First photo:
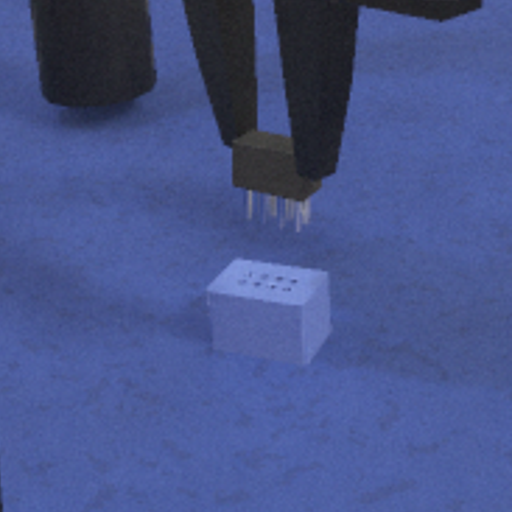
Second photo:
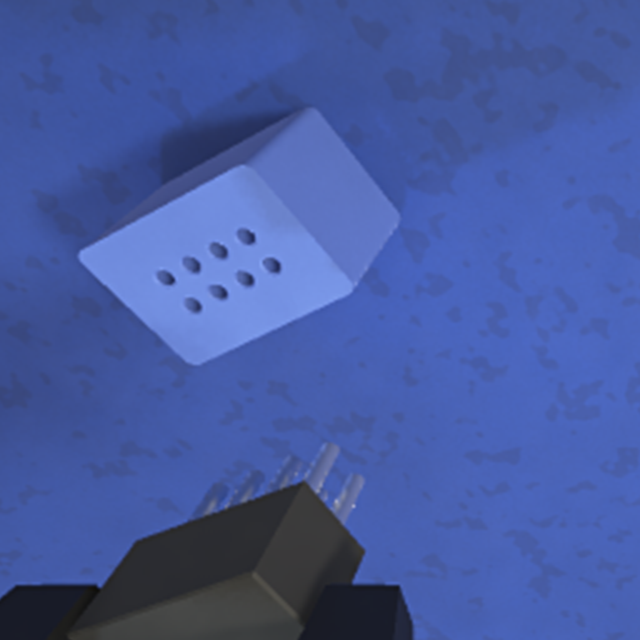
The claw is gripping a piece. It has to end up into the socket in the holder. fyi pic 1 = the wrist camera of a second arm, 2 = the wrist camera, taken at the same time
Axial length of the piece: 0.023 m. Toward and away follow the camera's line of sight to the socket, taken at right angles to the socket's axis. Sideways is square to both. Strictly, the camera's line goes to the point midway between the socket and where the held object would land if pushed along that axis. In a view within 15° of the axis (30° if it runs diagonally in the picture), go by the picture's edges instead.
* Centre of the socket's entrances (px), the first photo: (267, 281)
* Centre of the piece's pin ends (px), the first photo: (276, 220)
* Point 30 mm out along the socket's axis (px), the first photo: (260, 191)
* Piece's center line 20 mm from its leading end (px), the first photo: (277, 151)
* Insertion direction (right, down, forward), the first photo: [0.07, 0.95, 0.30]
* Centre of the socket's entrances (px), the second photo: (217, 272)
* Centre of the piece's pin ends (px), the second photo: (288, 484)
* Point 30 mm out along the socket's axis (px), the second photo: (85, 410)
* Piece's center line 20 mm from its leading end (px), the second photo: (209, 619)
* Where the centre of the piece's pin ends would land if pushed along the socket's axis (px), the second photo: (377, 335)
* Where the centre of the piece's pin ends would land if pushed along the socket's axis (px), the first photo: (283, 317)
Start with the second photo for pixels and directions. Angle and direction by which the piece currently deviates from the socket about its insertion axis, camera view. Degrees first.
5° clockwise
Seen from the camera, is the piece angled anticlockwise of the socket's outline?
No
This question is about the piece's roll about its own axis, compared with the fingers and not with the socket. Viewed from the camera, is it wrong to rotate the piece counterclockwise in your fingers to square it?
Yes
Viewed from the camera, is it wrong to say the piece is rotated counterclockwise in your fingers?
No
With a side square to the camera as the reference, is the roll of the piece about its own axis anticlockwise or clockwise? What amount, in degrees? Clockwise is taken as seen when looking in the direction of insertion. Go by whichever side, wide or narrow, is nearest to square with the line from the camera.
Clockwise, 33 degrees
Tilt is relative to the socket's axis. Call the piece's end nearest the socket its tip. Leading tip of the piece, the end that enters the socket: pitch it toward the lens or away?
Toward the lens
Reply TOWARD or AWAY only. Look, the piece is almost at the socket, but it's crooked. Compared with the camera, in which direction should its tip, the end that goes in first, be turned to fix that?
TOWARD
